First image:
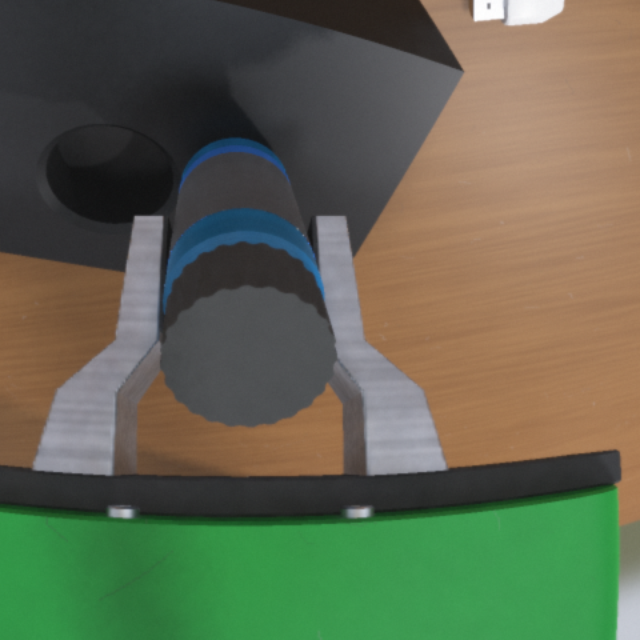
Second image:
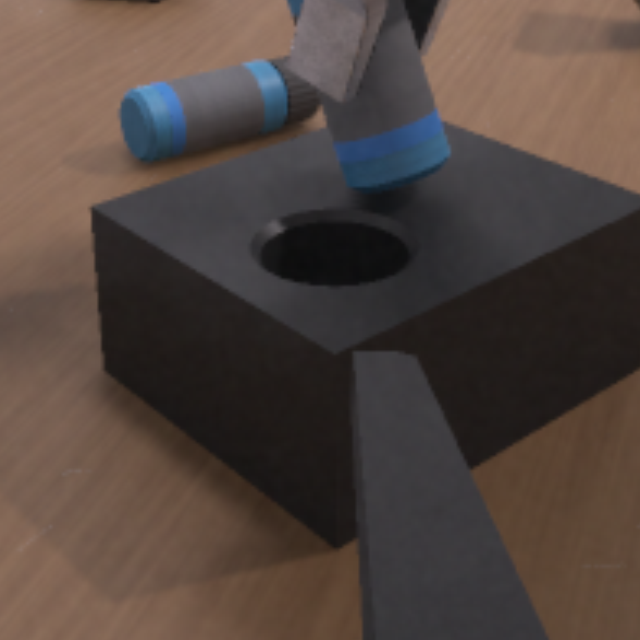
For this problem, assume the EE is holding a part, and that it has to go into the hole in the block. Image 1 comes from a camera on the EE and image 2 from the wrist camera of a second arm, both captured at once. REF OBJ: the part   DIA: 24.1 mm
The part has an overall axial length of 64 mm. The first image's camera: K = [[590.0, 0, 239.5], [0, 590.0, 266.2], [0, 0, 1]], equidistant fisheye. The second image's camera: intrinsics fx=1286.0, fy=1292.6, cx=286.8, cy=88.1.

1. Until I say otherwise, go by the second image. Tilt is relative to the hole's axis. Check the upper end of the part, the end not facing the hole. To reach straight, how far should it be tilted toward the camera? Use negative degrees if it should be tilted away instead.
12.7°

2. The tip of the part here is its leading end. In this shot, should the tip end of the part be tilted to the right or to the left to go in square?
It should be tilted to the left.

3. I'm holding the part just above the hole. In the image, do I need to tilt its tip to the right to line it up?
No

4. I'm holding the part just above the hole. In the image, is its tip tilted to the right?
Yes

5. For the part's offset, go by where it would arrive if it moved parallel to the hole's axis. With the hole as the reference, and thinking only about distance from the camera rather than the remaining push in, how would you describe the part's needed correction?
Closer to the camera

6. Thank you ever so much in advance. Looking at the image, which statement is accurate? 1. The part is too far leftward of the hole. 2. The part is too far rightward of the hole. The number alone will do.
2
